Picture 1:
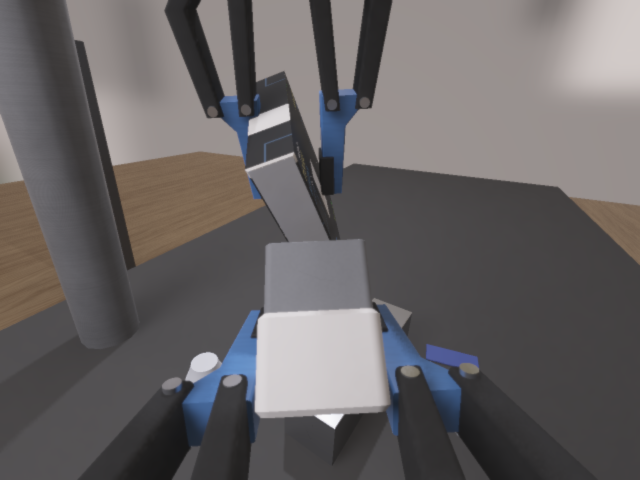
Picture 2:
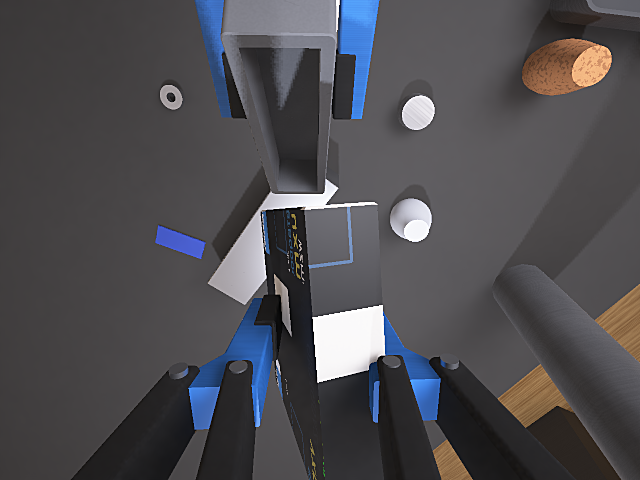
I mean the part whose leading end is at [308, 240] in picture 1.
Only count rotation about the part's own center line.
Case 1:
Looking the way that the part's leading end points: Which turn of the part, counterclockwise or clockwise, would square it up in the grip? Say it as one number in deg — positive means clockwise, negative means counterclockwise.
-16
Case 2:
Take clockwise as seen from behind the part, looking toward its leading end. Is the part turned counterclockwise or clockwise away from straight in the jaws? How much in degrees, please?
16° clockwise
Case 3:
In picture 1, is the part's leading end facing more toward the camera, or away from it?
toward
